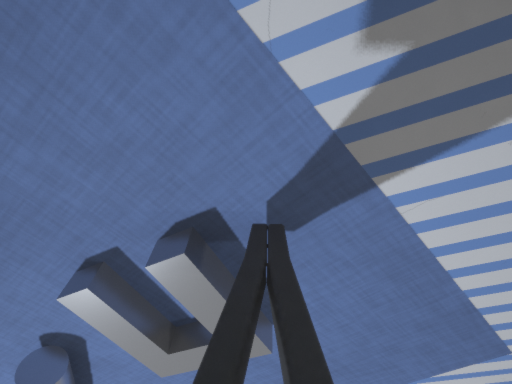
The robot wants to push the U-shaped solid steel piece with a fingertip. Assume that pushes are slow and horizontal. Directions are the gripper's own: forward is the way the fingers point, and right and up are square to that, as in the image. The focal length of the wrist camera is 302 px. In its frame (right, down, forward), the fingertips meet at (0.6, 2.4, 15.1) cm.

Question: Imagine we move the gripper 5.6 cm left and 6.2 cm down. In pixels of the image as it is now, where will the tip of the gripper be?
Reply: (175, 309)

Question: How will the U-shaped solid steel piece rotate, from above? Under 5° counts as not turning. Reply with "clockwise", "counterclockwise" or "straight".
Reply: counterclockwise
